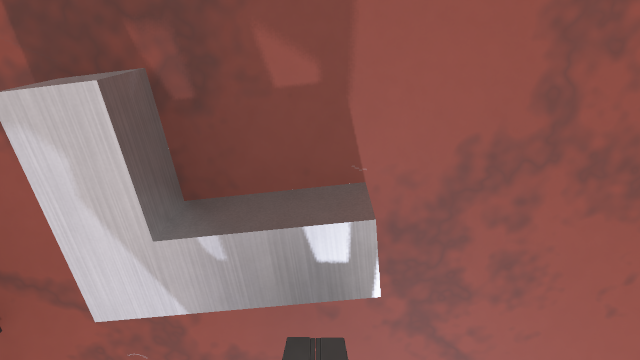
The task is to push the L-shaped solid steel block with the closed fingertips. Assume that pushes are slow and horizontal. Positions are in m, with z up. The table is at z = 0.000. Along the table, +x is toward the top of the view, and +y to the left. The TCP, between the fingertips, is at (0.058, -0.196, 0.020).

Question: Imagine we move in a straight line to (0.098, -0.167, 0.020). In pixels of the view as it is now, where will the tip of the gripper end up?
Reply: (226, 271)

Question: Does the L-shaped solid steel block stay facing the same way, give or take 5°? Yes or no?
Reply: Yes
